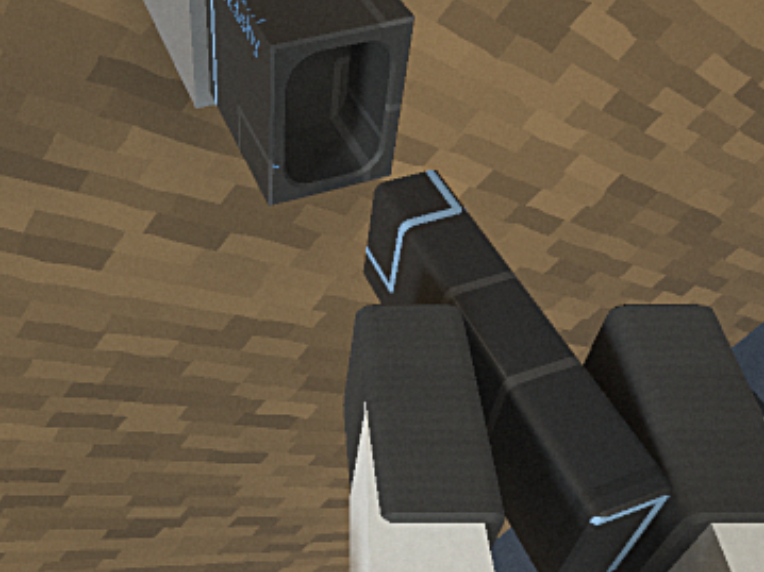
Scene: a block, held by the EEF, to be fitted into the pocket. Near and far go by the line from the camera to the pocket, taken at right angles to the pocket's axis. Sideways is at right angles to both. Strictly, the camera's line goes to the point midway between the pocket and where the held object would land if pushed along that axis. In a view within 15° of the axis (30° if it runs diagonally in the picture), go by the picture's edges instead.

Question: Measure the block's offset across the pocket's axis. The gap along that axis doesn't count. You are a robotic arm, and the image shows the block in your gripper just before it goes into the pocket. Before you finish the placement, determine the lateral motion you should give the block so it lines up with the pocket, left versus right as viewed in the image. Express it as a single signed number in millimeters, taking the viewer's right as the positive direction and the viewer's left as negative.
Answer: +0.9 mm
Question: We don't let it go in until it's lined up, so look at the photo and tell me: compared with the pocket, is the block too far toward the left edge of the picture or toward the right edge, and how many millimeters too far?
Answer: Toward the left edge, 0.9 mm
